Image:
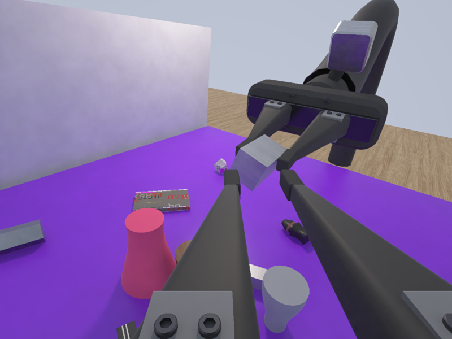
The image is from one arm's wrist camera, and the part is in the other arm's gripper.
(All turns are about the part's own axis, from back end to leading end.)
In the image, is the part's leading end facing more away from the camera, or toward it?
toward

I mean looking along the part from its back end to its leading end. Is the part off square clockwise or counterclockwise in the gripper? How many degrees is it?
counterclockwise, 19°
